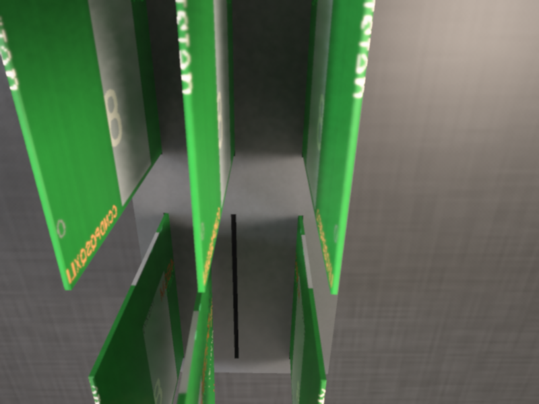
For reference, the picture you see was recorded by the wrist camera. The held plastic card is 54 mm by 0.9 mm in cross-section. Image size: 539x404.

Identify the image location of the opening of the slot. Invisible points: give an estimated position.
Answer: (235, 293)
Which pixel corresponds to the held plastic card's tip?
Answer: (211, 329)
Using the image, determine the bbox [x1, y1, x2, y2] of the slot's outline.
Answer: [230, 217, 238, 356]
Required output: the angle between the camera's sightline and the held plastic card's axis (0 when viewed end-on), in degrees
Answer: 28.6
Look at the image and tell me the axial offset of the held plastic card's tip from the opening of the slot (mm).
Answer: 10.5
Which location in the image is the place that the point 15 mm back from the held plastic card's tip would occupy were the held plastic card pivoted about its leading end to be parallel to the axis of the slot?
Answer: (203, 374)
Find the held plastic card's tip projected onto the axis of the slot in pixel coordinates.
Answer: (232, 319)
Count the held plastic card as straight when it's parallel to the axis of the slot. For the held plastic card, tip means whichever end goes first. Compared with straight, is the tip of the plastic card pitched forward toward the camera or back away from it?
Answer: The tip is pitched back away from the camera.
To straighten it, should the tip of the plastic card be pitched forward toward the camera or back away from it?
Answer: The tip should be pitched forward toward the camera.
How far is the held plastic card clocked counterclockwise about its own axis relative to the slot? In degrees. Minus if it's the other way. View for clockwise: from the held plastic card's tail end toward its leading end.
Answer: +0.3
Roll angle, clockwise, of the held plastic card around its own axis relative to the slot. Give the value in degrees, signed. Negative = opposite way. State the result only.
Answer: -0.3
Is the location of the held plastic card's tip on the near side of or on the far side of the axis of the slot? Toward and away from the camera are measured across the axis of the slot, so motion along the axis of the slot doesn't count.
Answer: far side
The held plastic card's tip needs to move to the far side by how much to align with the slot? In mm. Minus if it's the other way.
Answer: -4.6
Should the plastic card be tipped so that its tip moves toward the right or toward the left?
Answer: Its tip should move toward the right.
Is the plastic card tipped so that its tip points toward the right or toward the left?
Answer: Its tip points toward the left.
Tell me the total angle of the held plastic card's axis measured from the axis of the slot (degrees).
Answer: 17.2
